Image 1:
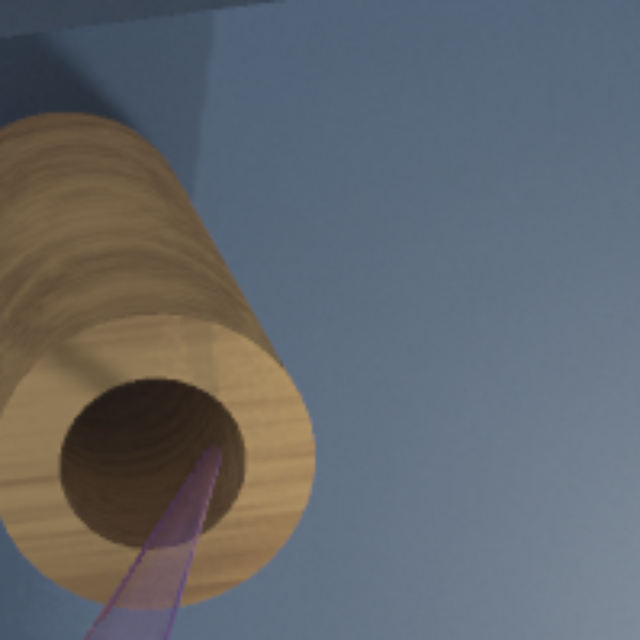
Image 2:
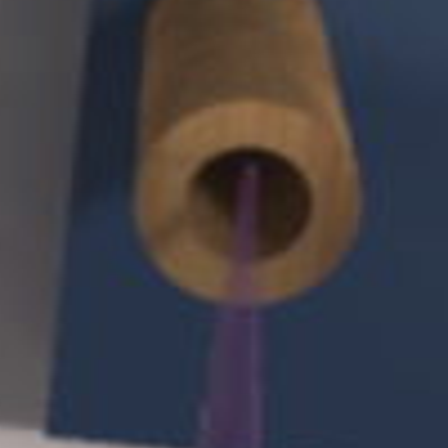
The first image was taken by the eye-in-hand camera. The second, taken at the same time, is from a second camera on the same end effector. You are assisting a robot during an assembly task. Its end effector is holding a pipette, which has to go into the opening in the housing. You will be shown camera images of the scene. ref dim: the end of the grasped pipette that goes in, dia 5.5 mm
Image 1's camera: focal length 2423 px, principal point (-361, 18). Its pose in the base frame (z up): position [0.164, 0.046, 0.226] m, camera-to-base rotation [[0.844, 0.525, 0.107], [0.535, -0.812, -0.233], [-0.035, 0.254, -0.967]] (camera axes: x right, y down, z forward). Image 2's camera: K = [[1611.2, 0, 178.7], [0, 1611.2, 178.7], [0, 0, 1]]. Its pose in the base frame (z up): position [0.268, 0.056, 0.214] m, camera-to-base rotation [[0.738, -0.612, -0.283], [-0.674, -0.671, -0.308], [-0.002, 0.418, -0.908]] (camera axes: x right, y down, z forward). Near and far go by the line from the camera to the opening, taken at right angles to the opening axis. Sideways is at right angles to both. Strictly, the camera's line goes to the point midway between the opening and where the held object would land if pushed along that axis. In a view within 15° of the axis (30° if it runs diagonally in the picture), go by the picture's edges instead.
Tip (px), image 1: (214, 452)
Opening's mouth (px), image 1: (152, 464)
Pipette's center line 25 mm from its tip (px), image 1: (135, 625)
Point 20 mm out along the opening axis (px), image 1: (208, 607)
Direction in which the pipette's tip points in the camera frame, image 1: [0.40, -0.25, 0.88]
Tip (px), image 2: (248, 167)
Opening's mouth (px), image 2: (247, 205)
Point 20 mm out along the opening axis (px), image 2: (256, 305)
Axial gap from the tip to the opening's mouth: 0 mm
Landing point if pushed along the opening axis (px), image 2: (248, 166)
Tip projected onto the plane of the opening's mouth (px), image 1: (213, 450)
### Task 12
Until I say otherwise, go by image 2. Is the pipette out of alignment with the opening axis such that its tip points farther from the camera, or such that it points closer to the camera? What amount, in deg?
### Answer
Closer, 20.4 degrees
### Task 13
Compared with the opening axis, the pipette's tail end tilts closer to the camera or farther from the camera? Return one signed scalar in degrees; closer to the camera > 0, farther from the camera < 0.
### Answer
-20.4
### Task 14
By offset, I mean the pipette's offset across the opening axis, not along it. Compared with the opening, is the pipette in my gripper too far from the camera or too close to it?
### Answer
It's too close to the camera.
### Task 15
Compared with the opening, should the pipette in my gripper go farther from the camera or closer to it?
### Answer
It should go farther from the camera.
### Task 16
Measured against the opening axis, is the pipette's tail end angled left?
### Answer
Yes
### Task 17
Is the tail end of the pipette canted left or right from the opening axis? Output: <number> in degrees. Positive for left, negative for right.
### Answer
+6.4
